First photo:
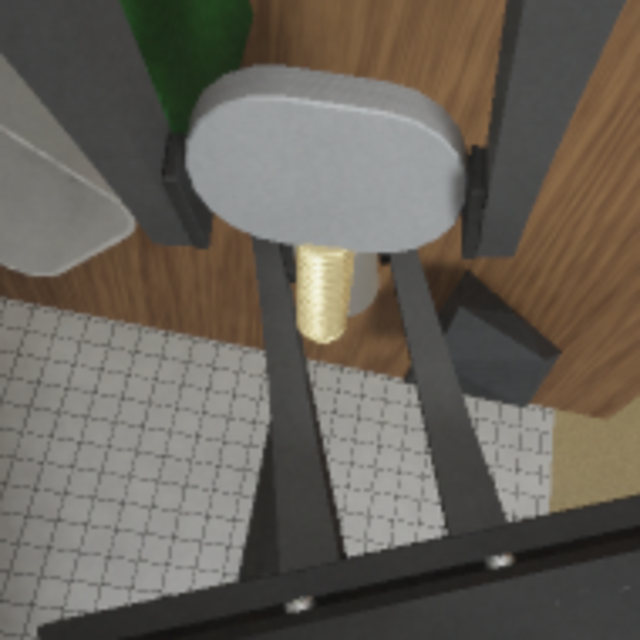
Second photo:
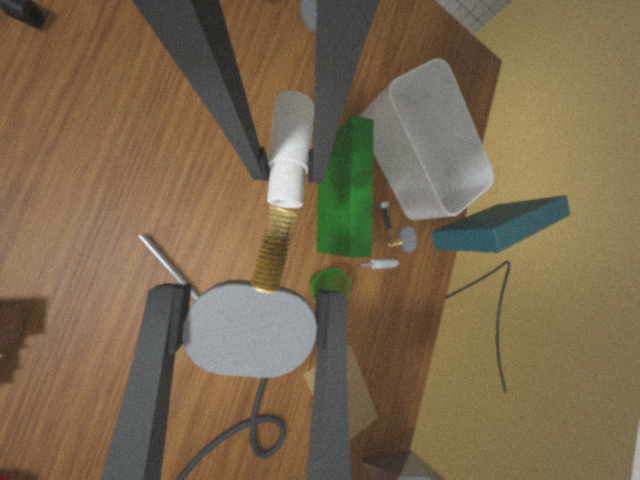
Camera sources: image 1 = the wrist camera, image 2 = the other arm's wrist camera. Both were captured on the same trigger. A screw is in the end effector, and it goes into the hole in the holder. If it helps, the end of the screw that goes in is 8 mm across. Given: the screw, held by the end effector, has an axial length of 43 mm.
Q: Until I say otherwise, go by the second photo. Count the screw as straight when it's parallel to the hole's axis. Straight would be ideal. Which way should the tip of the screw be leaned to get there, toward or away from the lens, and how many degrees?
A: Away from the lens, 8°
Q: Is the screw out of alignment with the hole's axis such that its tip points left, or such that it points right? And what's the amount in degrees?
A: right, 8 deg
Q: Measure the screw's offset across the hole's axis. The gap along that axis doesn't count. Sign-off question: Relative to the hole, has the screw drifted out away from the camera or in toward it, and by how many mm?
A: In toward the camera, 38 mm
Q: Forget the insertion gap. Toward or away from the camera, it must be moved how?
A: Away from the camera
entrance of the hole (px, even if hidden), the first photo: (321, 162)
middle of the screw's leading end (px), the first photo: (321, 322)
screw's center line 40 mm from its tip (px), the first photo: (334, 114)
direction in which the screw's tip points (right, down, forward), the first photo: [-0.17, 0.43, 0.89]
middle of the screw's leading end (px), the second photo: (284, 209)
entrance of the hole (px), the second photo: (285, 203)
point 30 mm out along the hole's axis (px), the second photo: (278, 274)
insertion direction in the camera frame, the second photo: [0.08, -0.99, 0.10]
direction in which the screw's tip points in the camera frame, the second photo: [0.24, -0.97, -0.01]
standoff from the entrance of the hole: 11 mm
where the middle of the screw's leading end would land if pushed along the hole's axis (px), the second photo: (287, 169)
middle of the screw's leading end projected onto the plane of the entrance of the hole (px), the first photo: (328, 350)
